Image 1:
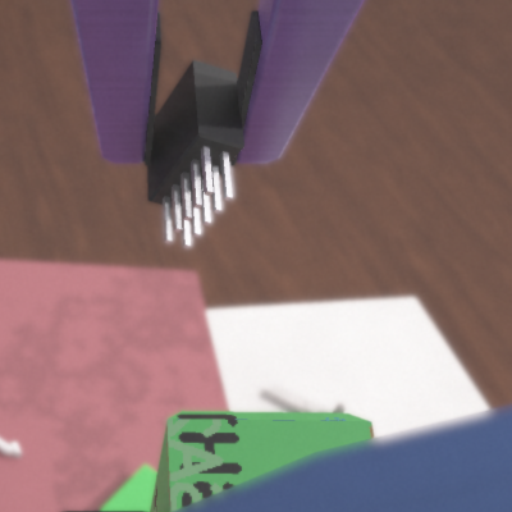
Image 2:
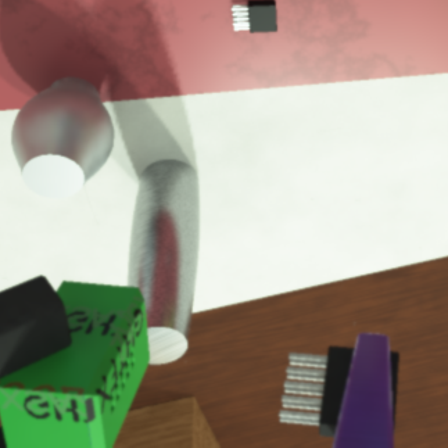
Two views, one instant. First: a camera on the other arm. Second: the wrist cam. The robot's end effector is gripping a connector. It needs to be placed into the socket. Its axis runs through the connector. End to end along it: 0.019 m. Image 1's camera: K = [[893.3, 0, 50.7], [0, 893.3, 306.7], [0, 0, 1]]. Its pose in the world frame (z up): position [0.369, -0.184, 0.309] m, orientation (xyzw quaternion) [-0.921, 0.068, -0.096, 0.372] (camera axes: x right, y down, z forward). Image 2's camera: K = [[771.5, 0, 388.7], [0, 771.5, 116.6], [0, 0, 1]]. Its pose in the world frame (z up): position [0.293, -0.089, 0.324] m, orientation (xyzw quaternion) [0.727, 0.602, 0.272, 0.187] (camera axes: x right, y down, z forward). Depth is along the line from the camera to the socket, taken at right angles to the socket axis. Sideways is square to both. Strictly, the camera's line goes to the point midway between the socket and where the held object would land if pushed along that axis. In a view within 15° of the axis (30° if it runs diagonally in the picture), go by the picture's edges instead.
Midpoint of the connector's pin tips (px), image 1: (197, 221)
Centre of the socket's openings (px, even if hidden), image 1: (238, 451)
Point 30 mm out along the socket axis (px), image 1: (218, 217)
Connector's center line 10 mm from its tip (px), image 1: (192, 156)
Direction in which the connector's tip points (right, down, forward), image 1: [-0.03, 0.85, -0.52]
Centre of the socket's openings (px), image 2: (122, 379)
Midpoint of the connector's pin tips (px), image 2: (285, 386)
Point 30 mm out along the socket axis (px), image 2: (291, 395)
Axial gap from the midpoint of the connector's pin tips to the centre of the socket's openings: 29 mm
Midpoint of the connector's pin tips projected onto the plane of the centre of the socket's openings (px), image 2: (120, 371)
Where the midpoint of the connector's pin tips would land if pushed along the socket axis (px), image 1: (213, 449)

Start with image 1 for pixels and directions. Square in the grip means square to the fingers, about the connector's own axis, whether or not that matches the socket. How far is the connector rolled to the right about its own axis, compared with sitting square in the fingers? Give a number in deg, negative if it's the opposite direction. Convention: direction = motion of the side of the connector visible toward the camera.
22

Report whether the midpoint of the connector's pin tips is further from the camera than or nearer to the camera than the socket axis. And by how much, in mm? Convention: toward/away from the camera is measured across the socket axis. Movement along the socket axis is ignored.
1 mm nearer

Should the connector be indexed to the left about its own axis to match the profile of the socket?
Yes

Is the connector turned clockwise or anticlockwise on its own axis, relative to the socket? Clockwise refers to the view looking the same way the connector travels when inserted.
Anticlockwise

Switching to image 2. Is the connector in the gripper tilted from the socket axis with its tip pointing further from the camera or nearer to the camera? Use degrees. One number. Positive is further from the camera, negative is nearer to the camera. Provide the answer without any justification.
0
